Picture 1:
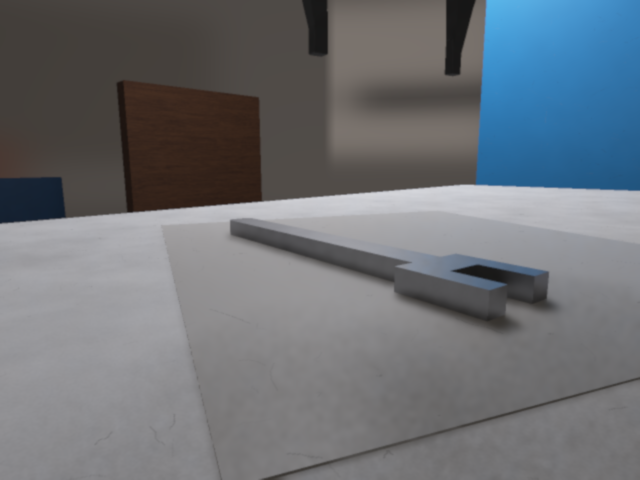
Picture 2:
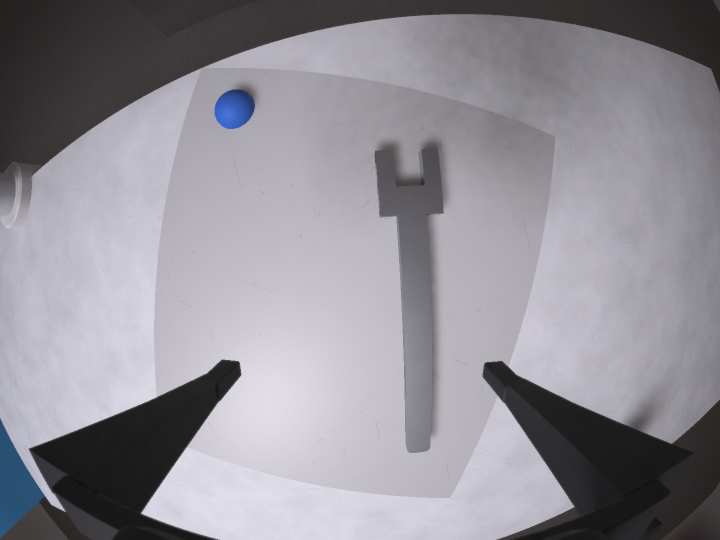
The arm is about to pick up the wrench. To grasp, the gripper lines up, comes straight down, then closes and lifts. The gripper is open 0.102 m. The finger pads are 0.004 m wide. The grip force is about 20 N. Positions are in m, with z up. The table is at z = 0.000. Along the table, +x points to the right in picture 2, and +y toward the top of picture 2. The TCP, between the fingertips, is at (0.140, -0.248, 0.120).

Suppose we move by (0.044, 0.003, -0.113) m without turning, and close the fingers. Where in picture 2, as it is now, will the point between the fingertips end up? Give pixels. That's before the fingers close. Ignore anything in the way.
(420, 303)

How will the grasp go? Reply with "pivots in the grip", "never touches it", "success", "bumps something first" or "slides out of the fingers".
success

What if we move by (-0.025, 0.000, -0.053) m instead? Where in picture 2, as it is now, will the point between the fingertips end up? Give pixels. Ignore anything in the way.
(317, 332)

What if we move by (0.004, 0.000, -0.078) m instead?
(367, 320)

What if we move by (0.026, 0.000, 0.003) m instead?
(428, 375)

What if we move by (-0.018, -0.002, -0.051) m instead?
(329, 337)

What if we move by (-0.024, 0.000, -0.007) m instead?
(304, 365)

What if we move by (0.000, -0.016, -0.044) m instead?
(362, 365)

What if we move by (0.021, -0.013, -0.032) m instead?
(403, 368)

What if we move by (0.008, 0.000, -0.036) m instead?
(377, 343)
